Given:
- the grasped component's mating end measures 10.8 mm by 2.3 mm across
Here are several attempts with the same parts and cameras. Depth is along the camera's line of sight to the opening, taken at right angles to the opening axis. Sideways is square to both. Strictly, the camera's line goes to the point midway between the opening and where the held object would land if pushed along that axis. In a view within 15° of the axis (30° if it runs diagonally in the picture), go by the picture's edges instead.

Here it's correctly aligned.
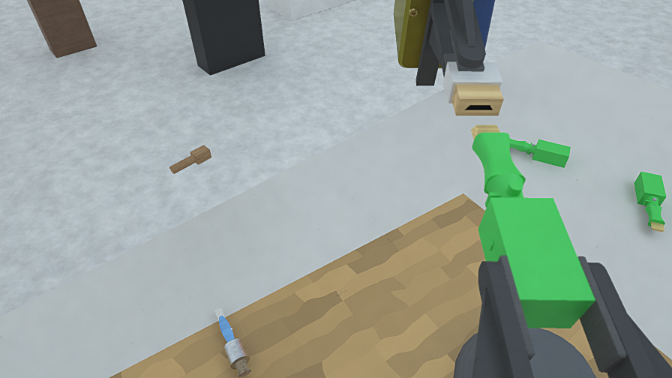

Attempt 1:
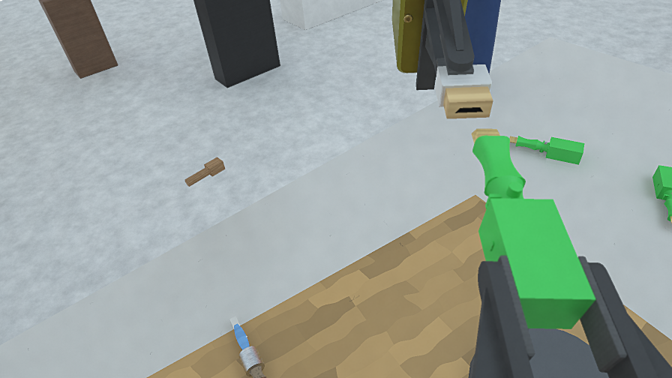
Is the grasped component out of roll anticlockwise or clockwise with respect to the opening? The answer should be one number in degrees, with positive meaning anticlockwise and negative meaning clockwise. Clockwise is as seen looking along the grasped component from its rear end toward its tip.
-4
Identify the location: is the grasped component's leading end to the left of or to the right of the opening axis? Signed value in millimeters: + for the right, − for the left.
3
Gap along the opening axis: 13 mm

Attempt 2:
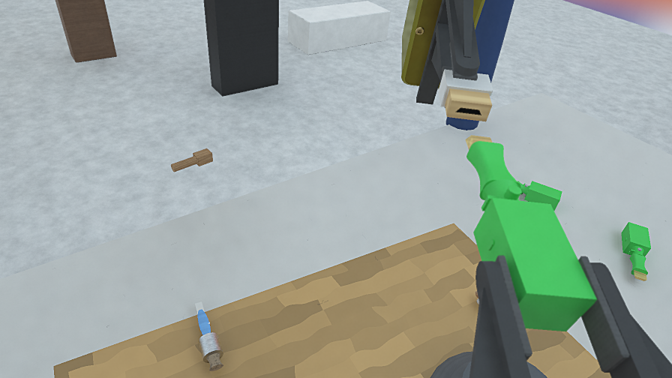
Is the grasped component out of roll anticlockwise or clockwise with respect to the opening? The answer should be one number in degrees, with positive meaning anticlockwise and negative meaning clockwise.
-4
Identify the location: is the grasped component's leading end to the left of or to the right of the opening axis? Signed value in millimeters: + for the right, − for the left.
2
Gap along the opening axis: 21 mm

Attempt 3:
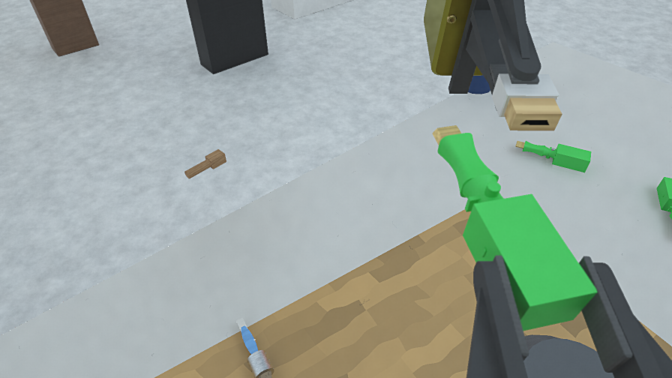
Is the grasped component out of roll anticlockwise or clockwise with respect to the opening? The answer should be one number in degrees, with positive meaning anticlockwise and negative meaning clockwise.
0
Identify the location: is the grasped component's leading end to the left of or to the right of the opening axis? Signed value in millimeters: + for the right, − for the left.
-31
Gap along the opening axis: 4 mm

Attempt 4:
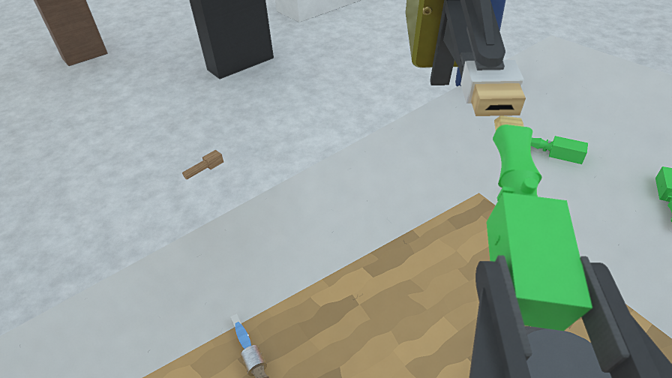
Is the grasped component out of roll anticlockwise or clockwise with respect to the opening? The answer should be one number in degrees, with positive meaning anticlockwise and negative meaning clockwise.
-5
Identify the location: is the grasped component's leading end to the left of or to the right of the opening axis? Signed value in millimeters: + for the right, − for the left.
2
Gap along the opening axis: 8 mm

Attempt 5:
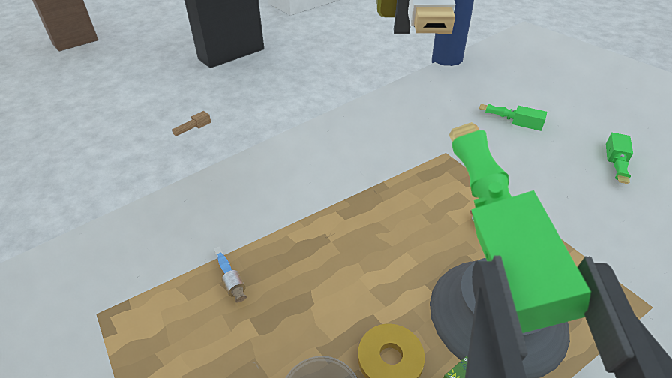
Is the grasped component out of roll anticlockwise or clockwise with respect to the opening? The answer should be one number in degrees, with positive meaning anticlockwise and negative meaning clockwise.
20
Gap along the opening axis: 68 mm

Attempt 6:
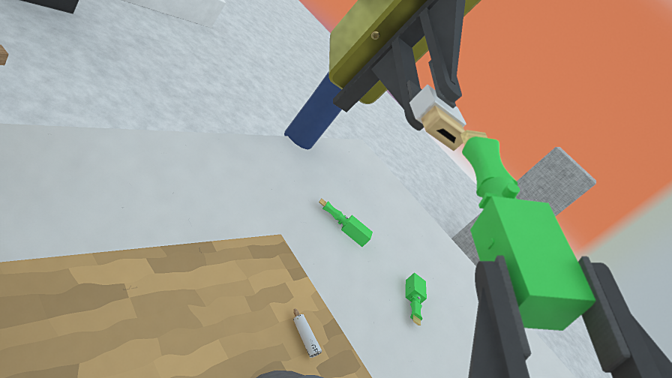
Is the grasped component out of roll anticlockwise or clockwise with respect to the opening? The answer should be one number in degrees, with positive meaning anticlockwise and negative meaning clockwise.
27
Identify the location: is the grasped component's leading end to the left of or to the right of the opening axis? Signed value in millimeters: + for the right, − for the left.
9
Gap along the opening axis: 11 mm

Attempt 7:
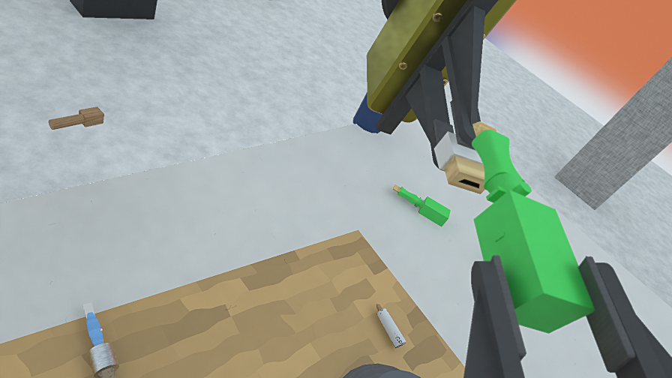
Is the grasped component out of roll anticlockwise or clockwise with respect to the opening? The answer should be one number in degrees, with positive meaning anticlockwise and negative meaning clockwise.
-4
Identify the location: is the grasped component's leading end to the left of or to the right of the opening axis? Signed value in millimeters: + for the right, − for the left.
13
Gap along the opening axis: 0 mm
